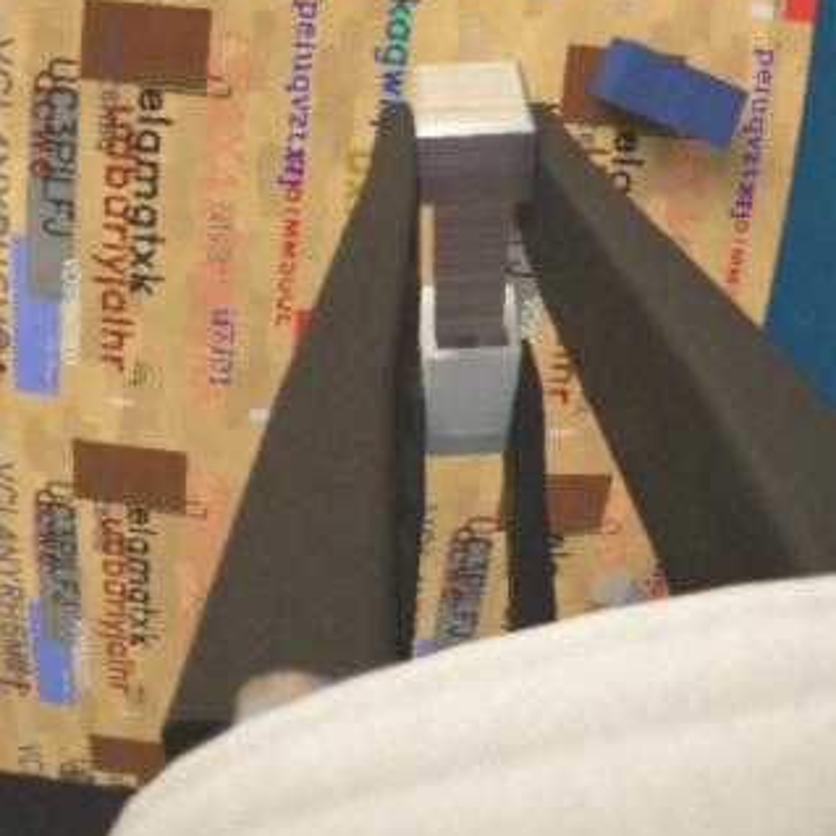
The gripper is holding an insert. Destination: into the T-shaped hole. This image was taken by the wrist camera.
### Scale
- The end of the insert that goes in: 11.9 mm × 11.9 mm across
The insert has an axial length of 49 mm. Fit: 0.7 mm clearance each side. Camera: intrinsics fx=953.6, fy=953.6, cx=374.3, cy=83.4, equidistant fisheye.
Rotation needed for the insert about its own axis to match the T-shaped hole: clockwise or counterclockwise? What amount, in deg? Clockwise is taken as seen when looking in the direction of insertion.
0 deg
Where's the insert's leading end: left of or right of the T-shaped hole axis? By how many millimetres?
0.8 mm left
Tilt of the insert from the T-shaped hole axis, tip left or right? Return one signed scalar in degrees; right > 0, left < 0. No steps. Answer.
1
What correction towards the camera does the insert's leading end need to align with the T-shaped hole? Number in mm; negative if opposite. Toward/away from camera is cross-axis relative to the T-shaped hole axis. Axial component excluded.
-3.2
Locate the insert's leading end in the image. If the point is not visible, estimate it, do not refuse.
(465, 311)
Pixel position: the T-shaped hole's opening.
(469, 320)
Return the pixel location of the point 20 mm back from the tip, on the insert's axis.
(468, 232)
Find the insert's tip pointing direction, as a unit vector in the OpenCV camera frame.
[0.05, 0.81, 0.59]
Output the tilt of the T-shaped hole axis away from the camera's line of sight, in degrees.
40
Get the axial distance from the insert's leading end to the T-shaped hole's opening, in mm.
6.3
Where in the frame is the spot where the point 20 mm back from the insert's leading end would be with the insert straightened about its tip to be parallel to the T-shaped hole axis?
(470, 232)
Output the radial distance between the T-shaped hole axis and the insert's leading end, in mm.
3.3
